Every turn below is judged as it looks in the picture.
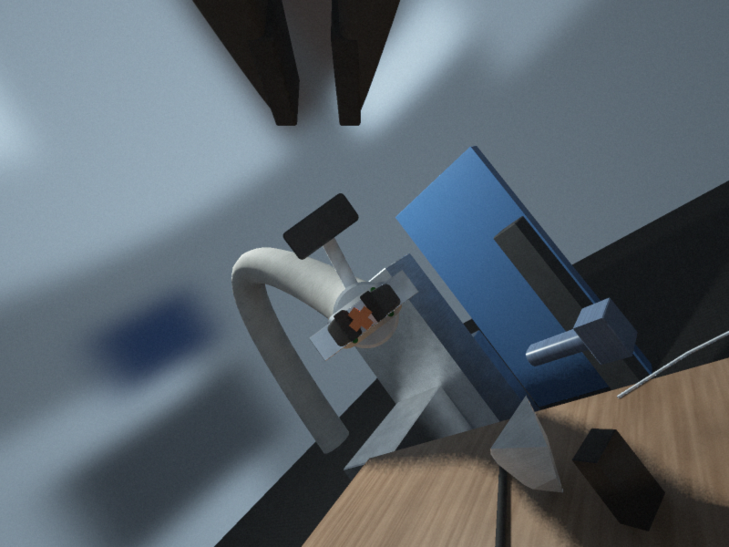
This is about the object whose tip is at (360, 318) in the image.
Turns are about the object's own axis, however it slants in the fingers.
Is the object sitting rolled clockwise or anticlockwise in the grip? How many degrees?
Anticlockwise, 16 deg
